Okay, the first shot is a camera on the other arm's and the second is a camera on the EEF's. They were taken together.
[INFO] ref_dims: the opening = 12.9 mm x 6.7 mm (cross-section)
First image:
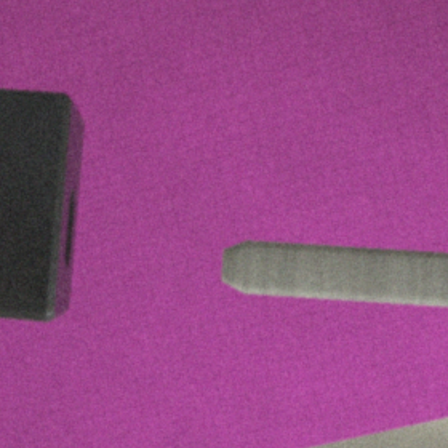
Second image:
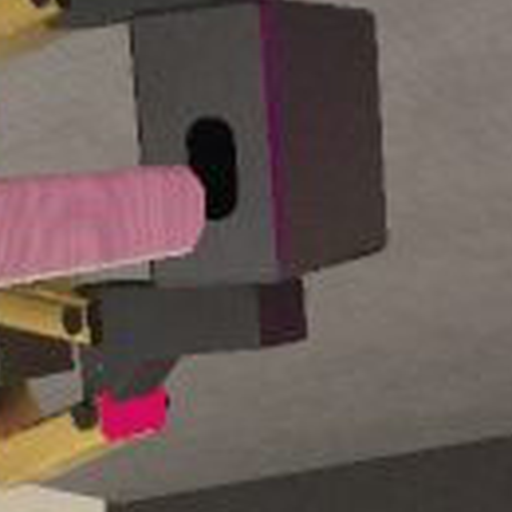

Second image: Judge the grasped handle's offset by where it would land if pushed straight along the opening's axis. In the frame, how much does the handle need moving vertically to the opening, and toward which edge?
4.2 mm, toward the top edge
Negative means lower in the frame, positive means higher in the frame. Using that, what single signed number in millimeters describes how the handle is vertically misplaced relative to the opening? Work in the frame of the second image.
-4.2 mm
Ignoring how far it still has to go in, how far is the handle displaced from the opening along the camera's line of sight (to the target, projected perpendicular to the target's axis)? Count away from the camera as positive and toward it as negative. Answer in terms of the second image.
-8.5 mm
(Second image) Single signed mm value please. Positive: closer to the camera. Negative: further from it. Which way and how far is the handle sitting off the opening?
8.5
